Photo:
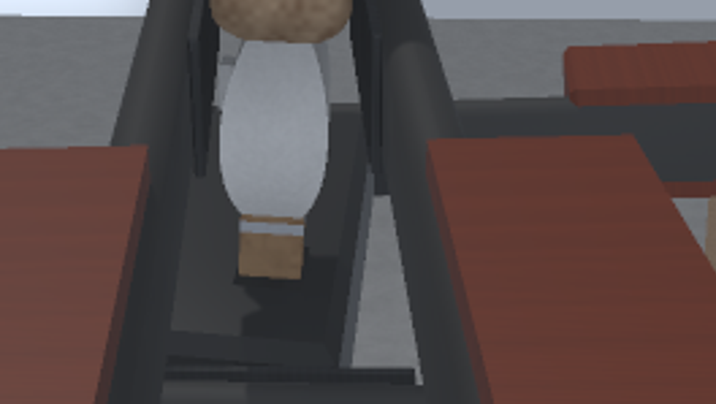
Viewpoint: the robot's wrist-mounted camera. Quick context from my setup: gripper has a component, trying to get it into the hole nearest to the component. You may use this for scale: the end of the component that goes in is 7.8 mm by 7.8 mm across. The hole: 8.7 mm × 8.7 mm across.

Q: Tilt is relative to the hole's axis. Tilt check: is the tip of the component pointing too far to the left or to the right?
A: left

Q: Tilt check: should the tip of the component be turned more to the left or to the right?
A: right

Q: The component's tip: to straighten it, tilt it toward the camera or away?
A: Away, by 7.0°.
